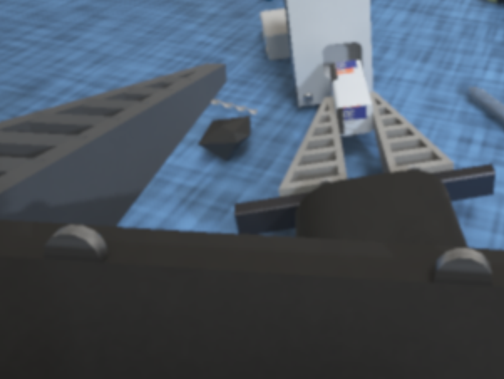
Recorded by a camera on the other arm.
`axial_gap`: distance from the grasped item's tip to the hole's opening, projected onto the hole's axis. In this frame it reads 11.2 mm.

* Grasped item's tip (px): [346, 74]
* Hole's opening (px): [343, 60]
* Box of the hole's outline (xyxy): [321, 41, 363, 79]
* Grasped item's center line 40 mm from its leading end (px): [354, 119]
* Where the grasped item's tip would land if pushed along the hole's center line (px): [343, 64]

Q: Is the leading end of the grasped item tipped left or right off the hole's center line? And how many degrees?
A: 0°

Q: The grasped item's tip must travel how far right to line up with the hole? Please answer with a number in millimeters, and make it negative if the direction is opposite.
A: 0
